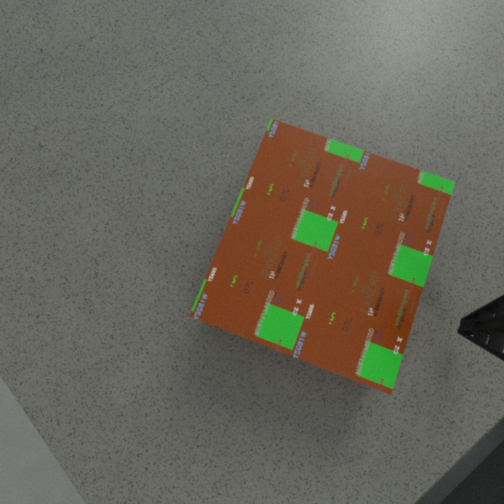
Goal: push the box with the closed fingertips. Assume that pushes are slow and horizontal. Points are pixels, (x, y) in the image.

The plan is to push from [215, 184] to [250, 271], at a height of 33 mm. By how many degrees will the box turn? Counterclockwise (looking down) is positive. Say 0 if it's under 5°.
18
